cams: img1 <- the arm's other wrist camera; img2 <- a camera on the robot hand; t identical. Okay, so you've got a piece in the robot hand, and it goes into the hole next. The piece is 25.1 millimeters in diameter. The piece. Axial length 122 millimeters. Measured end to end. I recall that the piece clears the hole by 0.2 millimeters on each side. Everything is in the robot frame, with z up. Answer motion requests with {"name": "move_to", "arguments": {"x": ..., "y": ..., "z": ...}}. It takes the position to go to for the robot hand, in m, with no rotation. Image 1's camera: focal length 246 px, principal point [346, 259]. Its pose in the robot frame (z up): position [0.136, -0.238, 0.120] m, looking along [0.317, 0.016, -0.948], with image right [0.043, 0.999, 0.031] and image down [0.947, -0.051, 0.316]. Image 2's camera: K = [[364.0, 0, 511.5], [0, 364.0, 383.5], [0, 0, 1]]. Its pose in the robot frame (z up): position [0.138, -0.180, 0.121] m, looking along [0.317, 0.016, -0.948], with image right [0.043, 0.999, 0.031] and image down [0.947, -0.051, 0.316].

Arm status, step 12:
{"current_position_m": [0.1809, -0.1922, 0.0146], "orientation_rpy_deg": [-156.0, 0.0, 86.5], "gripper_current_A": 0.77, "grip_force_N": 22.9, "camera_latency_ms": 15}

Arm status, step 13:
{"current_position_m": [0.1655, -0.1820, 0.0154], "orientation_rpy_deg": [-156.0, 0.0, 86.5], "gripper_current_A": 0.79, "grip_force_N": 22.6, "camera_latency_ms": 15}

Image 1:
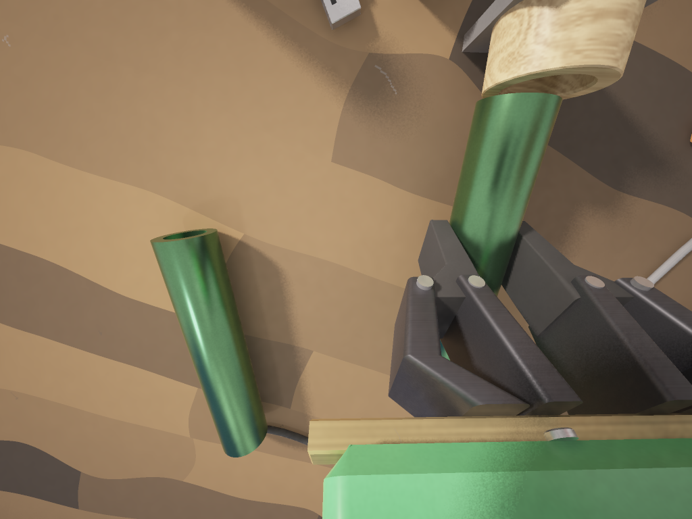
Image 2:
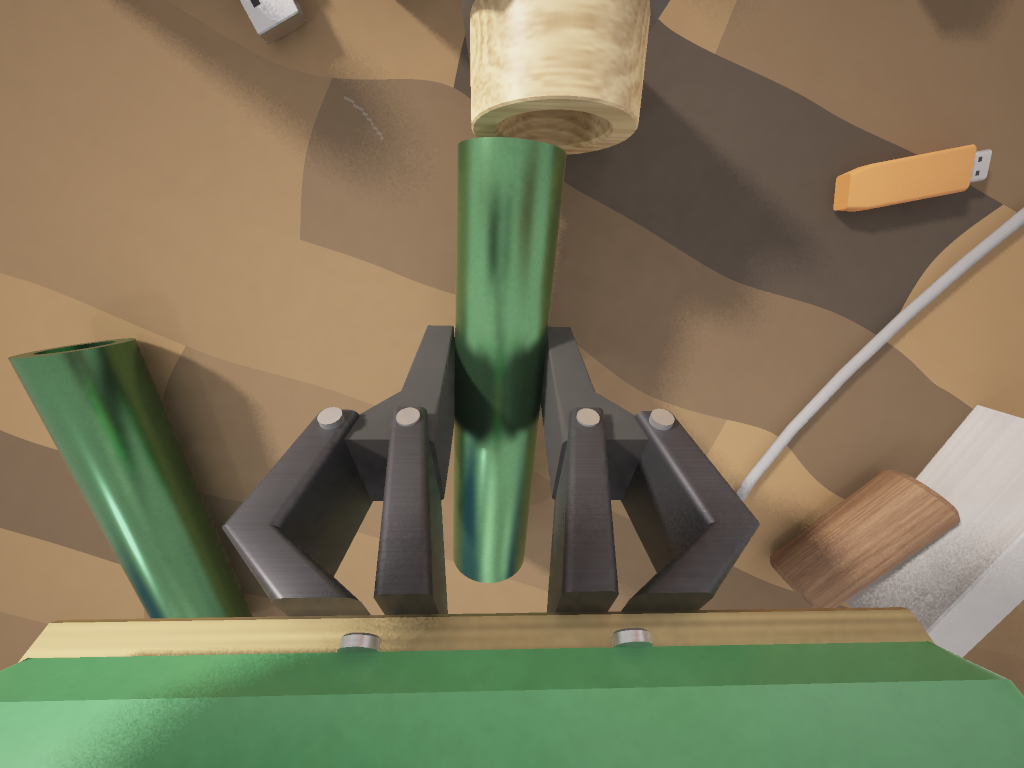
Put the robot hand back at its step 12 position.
{"name": "move_to", "arguments": {"x": 0.1809, "y": -0.1922, "z": 0.0146}}

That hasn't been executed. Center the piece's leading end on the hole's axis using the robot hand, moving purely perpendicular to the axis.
{"name": "move_to", "arguments": {"x": 0.1661, "y": -0.1726, "z": 0.0140}}
